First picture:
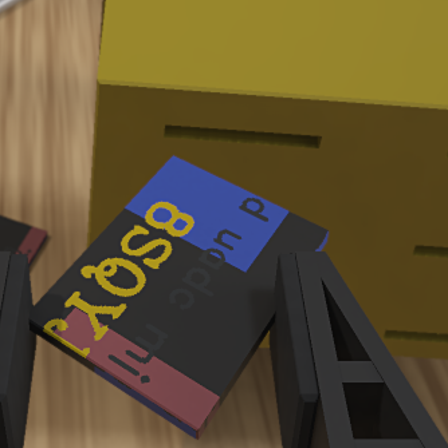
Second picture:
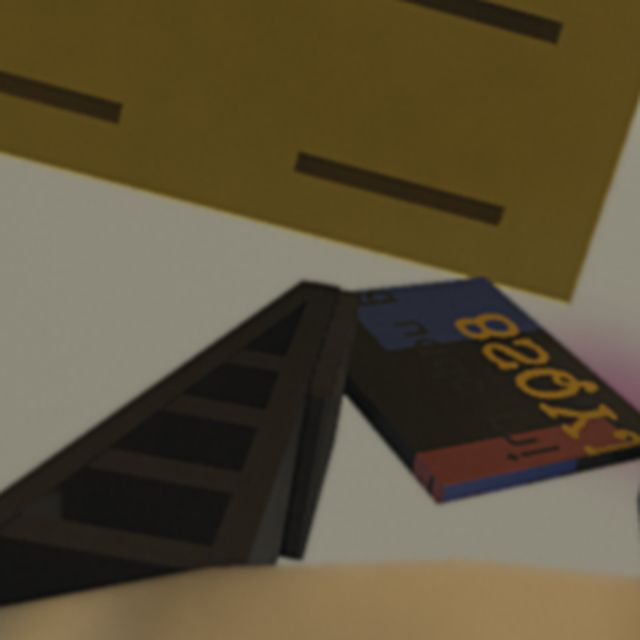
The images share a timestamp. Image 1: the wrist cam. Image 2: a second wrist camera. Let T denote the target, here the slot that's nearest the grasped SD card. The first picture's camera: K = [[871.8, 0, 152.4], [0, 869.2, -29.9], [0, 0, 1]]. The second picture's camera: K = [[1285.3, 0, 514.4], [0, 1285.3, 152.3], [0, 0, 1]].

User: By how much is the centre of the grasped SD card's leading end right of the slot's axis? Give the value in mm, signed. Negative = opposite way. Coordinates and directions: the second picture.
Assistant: 1.0

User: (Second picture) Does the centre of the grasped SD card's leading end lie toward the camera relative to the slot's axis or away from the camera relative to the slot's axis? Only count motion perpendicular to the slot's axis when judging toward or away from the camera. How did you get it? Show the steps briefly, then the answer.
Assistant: The second picture: leading end at x=385, y=294, slot at x=400, y=189
The first picture: leading end at x=247, y=195, slot at x=242, y=136
Let g be the gap along the axis, d the offset away from the second picture's camera, and s the offset to the right in the second picture
s ≈ 1.0 mm
In the second picture it looks 10.9 mm out along the axis: 0.39 g + 0.92 d - 0.01 s = 10.9
In the first picture it looks 7.9 mm out along the axis: 0.68 g - 0.73 d - 0.12 s = 7.9
Solving: g = 16.9 mm, d = 4.7 mm
So: Away

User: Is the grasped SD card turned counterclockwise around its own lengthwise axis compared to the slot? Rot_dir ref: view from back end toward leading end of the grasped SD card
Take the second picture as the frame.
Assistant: Yes

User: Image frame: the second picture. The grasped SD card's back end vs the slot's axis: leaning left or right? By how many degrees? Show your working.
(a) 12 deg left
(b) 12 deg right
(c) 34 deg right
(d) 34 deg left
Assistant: Leading end at x=385, y=294
30 mm back along its center line: x=547, y=456
If it were straight, that would be at x=349, y=462
The difference has a component of 196.5 px right
At about 11.86 px/mm, that's 196.5 / 11.86 = 16.6 mm
Its back end leans asin(16.6 / 30) = 34° that way, so its leading end points left
So: c
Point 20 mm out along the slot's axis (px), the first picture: x=253, y=237
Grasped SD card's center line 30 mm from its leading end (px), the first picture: x=116, y=362
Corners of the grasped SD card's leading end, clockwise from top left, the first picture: x=173, y=154, x=329, y=229, x=327, y=240, x=173, y=165
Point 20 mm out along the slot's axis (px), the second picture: x=382, y=265
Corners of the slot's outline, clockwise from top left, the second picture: x=298, y=151, x=506, y=207, x=499, y=227, x=293, y=171
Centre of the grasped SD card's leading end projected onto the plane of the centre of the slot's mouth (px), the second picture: x=400, y=227
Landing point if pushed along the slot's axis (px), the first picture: x=238, y=113
